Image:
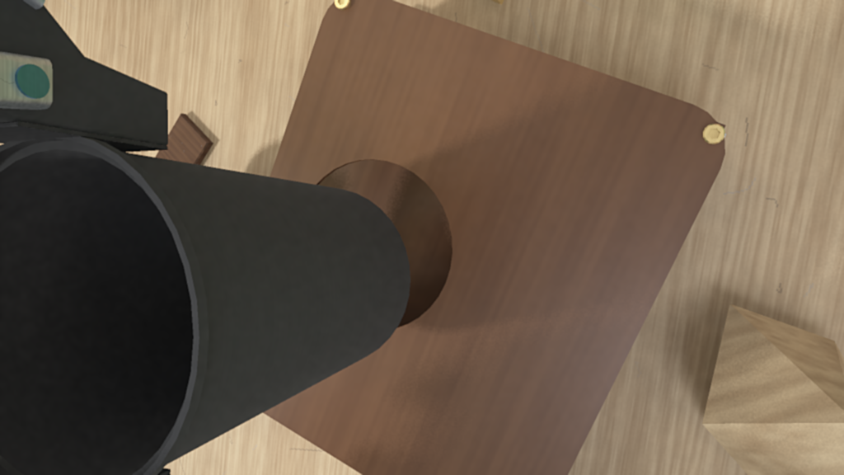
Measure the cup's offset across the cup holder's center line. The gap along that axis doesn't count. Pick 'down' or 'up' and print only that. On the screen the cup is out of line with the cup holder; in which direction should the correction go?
up
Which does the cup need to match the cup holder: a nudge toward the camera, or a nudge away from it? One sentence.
It needs a nudge toward the camera.
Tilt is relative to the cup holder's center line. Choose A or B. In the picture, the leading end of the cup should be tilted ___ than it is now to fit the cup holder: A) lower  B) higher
B
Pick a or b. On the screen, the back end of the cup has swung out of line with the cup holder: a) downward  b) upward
b
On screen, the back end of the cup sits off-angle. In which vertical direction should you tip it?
Down
